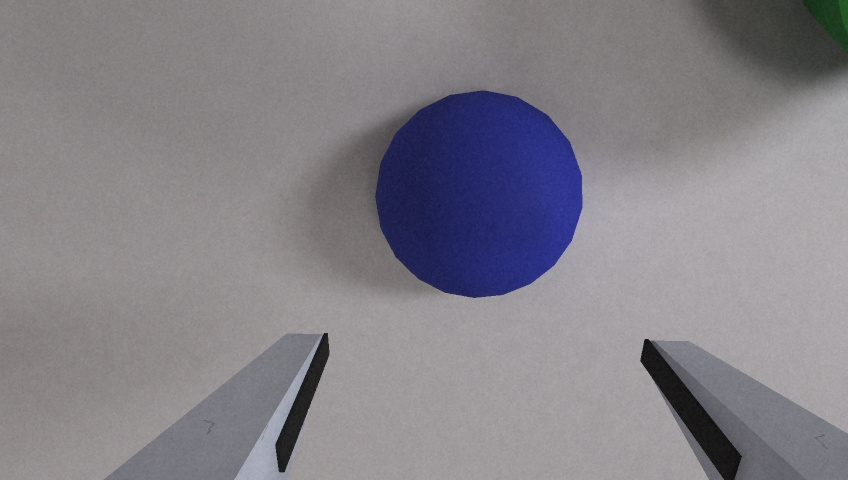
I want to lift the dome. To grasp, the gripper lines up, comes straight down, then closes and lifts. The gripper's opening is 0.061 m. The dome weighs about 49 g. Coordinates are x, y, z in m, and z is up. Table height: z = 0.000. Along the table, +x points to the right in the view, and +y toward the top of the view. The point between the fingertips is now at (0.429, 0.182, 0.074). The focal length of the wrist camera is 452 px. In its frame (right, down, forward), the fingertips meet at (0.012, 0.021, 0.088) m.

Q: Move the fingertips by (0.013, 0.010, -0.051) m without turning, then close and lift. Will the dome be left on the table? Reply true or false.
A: true

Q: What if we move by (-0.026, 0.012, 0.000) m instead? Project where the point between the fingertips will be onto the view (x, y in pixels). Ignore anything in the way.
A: (349, 291)

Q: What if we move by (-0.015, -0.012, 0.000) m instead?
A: (410, 397)

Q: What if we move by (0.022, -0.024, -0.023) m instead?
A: (555, 377)
